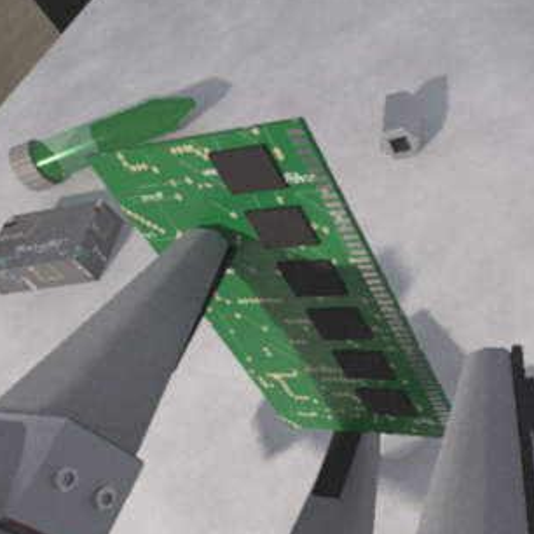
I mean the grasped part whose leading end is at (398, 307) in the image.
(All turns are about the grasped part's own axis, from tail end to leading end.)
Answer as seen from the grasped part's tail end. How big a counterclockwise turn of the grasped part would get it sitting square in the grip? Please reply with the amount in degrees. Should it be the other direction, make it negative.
-11
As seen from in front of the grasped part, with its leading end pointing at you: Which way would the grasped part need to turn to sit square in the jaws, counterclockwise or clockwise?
counterclockwise
